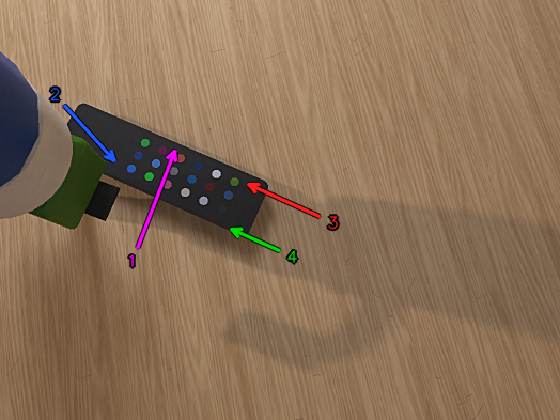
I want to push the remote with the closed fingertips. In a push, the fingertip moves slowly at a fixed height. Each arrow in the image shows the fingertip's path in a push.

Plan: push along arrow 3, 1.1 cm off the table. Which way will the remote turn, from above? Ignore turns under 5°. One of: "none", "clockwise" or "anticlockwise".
none
